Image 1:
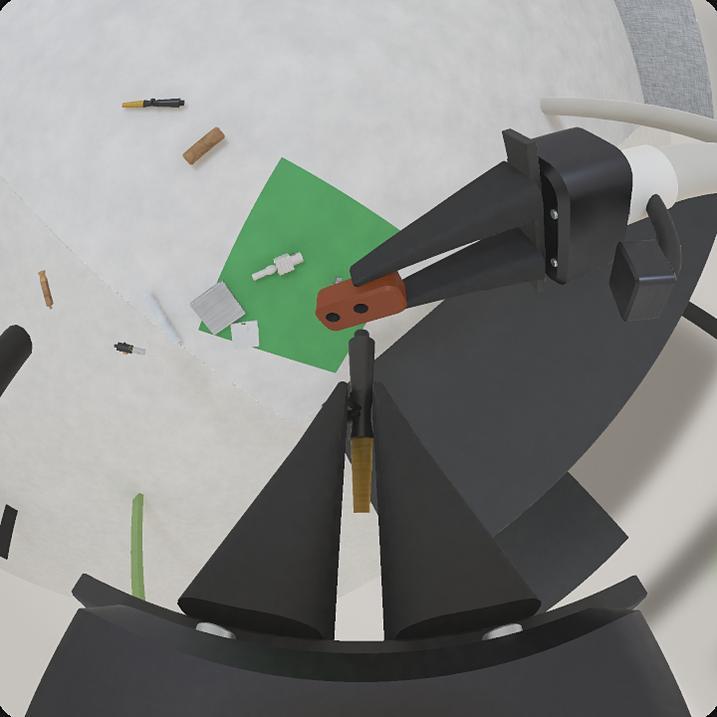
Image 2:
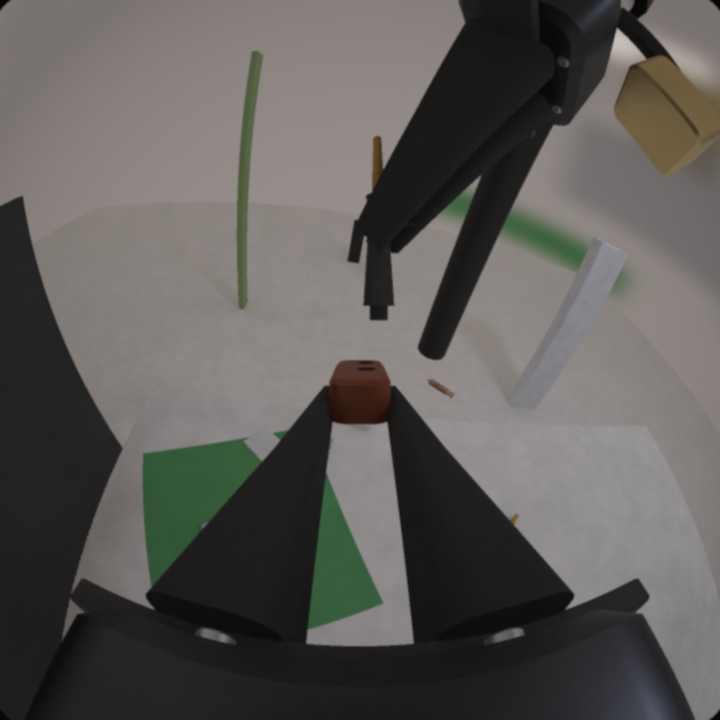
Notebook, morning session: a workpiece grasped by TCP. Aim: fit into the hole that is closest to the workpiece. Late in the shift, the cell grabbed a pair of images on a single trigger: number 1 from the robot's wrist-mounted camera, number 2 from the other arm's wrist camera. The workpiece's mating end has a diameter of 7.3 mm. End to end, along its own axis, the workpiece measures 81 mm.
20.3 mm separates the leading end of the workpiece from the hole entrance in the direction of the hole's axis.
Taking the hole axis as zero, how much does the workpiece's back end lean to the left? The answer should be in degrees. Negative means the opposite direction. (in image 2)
0.0
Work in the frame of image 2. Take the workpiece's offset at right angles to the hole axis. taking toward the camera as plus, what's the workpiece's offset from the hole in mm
+2.5 mm
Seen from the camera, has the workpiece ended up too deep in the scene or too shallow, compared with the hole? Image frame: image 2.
Too shallow
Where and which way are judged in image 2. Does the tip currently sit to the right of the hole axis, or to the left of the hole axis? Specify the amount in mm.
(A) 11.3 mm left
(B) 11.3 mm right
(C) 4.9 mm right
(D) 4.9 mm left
C
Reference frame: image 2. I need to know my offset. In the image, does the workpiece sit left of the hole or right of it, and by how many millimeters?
Right of it, 4.9 mm
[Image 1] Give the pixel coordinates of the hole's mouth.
[360, 308]
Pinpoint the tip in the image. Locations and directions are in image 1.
[361, 333]
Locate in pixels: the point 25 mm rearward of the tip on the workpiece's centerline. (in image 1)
[361, 380]
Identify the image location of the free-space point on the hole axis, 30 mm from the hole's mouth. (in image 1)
[360, 356]
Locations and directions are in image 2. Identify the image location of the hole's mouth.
[366, 368]
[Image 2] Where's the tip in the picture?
[378, 320]
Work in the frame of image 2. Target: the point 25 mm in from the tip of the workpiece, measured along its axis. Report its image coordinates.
[378, 258]
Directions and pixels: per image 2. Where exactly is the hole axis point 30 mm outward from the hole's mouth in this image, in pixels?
[366, 296]
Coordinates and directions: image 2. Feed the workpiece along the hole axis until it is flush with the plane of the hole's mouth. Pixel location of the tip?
[378, 370]
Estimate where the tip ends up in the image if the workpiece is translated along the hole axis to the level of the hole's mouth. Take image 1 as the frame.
[361, 301]
